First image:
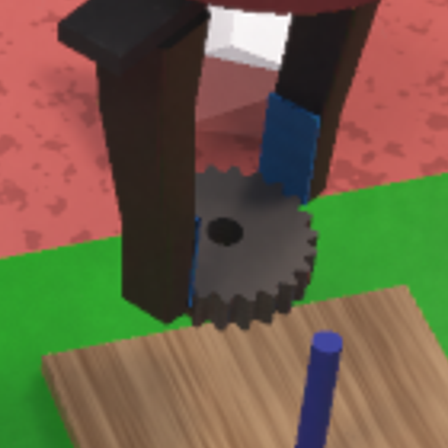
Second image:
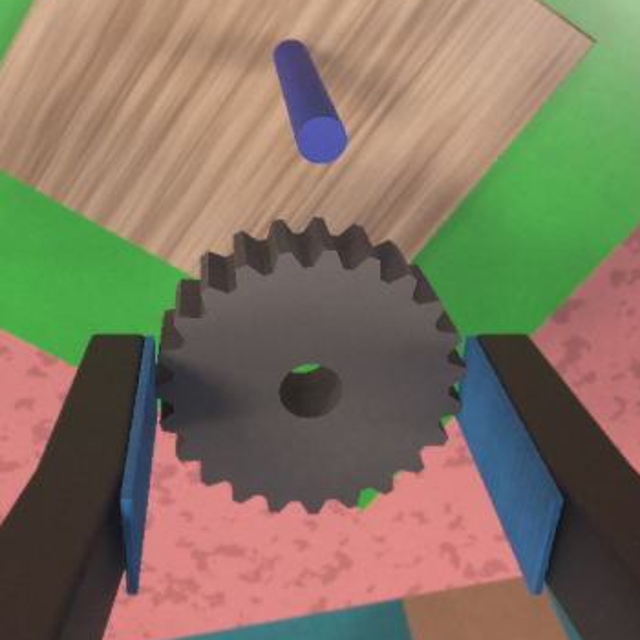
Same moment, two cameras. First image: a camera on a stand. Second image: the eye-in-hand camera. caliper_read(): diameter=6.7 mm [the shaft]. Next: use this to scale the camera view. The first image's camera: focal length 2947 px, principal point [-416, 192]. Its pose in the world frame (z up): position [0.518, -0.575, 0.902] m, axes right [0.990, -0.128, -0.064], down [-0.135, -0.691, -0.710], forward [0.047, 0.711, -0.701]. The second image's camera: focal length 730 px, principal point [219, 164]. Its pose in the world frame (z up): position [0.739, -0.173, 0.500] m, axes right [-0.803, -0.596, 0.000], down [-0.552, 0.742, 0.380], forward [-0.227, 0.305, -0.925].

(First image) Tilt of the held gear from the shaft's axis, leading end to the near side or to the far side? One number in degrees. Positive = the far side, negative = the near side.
3
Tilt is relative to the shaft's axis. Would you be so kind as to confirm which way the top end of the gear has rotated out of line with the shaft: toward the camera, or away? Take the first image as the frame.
Toward
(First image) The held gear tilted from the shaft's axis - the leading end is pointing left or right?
Left
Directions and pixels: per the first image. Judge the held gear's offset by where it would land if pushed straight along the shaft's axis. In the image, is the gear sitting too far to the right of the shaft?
No
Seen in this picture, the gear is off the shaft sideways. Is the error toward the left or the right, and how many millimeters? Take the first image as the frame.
Toward the left, 25.9 mm
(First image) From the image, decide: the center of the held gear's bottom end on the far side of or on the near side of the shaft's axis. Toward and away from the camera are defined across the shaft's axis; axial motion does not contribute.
Far side
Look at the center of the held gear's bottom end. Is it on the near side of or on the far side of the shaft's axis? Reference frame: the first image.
Far side
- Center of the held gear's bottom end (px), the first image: [219, 261]
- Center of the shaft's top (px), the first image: [327, 341]
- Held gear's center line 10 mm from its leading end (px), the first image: [224, 232]
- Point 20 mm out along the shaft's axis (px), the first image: [338, 279]
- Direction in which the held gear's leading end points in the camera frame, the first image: [0.04, 0.67, 0.74]
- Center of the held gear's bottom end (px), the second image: [301, 347]
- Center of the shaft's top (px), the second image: [322, 140]
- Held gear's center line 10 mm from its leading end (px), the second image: [310, 390]
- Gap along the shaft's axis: 2.4 mm
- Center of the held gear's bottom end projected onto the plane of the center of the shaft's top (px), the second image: [299, 337]
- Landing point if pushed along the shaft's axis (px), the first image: [218, 268]
